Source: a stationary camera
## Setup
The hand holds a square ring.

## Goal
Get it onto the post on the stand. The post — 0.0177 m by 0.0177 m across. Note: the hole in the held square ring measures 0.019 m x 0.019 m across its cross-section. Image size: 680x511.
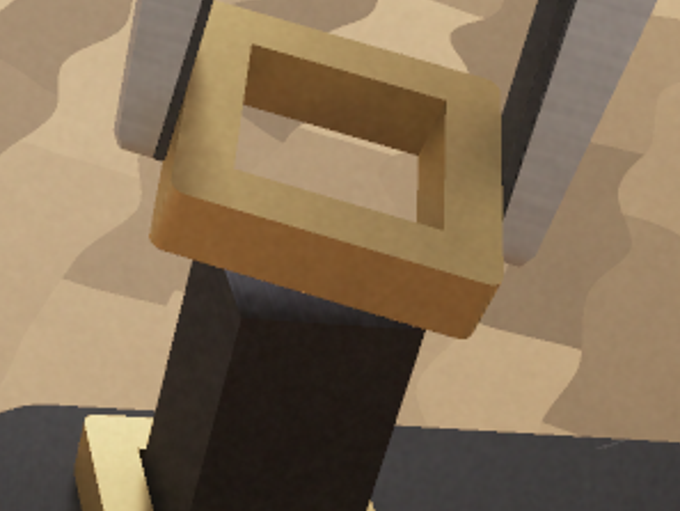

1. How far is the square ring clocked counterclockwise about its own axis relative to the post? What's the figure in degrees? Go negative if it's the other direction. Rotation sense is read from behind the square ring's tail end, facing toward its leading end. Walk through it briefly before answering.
Across its leading end, its midline runs from (165, 145) to (471, 235)
Matched to the post, that would run from (165, 171) to (466, 208)
So it's rolled about 15° clockwise
So: -15
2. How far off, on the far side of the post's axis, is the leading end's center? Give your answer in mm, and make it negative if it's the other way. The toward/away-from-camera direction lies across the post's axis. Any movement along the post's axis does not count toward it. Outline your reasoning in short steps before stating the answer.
Leading end at (317, 190), post at (311, 268)
Gap along the axis ≈ 9.2 mm
Pushed straight on, it lands at (295, 269)
Its miss has a component of 5.6 px to the near side
Scale that way ≈ 5.6 px/mm
Offset = 5.6 / 5.6 = 1.0 mm
So: -1.0
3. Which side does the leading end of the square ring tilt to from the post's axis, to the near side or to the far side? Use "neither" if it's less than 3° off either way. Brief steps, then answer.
If it were straight, the square ring would be seen about 59° from end-on
It's seen about 52° from end-on
Its tail end leans 59 - 52 = 7° to the near side, so its leading end points to the far side
So: Far side
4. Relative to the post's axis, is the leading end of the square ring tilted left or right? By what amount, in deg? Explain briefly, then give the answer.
Leading end at (317, 190)
10 mm back along its center line: (353, 111)
If it were straight, that would be at (342, 99)
The difference has a component of 13.7 px right
At about 11.29 px/mm, that's 13.7 / 11.29 = 1.2 mm
Its tail end leans asin(1.2 / 10) = 7° that way, so its leading end points left
So: Left, 7°
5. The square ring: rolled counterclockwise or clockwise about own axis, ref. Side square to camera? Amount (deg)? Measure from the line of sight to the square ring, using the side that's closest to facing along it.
Counterclockwise, 12°
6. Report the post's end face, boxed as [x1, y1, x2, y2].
[204, 210, 426, 330]
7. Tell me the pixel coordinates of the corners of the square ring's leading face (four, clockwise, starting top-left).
(182, 53), (471, 138), (471, 345), (146, 248)
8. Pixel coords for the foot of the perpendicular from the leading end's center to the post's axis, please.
(334, 189)
